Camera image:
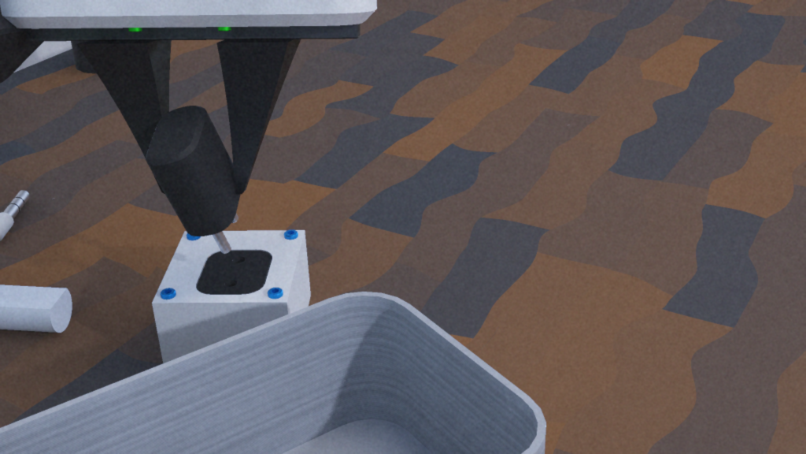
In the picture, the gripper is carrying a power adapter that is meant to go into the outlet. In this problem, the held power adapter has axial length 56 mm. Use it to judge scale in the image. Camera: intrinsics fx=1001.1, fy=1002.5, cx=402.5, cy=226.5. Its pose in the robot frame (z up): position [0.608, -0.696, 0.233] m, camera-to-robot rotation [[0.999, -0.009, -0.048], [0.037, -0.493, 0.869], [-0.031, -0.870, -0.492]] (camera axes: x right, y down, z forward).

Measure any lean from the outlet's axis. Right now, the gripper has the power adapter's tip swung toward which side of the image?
Right
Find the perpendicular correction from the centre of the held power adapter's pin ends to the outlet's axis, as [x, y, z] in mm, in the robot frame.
[-0.2, -0.2, 0.0]
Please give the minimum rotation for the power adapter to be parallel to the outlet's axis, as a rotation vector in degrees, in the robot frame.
[-12, 14, 0]
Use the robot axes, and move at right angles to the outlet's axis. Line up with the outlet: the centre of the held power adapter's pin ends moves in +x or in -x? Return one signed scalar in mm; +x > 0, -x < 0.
0
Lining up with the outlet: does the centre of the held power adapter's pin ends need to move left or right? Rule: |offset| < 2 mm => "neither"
neither
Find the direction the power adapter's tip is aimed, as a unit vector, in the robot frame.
[0.24, 0.20, -0.95]
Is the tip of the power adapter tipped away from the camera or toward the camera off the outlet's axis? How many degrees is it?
away, 8°
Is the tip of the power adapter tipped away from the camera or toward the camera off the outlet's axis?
away
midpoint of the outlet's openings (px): (234, 271)
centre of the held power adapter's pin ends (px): (230, 235)
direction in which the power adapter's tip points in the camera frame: [0.28, 0.72, 0.63]
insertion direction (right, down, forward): [0.03, 0.87, 0.49]
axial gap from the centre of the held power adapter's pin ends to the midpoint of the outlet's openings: 18 mm
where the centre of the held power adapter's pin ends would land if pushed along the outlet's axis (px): (235, 270)
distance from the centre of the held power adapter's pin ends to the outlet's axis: 0 mm
